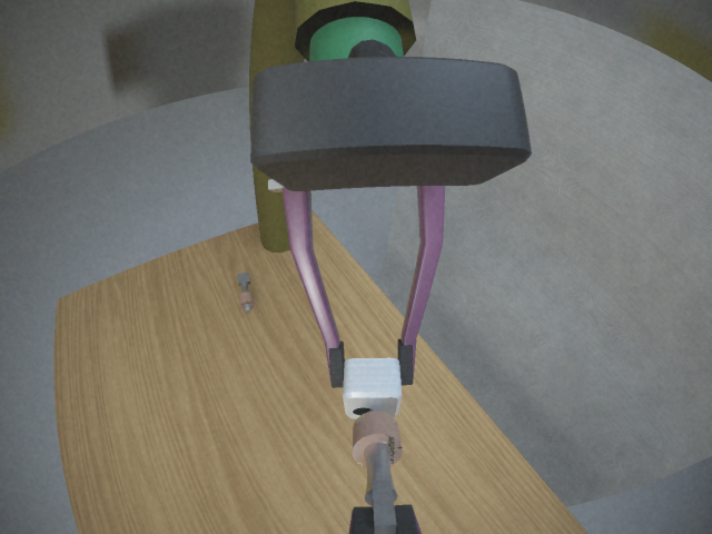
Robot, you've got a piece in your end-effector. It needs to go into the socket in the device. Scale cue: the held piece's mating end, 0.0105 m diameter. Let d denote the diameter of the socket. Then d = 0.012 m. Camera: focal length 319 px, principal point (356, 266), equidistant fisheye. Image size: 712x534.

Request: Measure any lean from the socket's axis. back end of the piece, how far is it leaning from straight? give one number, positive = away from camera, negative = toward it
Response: -34°
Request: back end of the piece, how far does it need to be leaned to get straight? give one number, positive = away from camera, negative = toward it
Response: +34°
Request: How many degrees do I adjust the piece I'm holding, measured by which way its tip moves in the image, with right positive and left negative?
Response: 2°
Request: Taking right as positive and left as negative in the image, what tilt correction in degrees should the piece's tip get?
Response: 2°
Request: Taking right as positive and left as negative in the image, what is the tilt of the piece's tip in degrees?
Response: -2°
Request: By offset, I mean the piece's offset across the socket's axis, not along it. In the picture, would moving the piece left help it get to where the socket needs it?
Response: Yes
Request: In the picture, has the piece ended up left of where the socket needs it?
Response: No
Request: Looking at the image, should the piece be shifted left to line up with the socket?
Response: Yes
